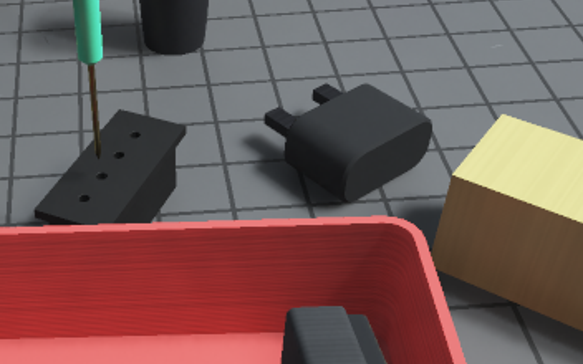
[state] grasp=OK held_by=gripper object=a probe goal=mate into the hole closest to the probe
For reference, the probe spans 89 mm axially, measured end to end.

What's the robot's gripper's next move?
It's lined up and straight, so push it straight in.
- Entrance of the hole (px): (101, 176)
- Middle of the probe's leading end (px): (98, 159)
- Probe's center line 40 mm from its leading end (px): (88, 34)
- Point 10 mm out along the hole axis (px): (99, 148)
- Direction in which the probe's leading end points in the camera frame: [0.05, 0.69, 0.72]
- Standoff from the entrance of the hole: 6.2 mm
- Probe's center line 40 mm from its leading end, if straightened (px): (88, 34)
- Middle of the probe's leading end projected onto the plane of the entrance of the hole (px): (100, 176)
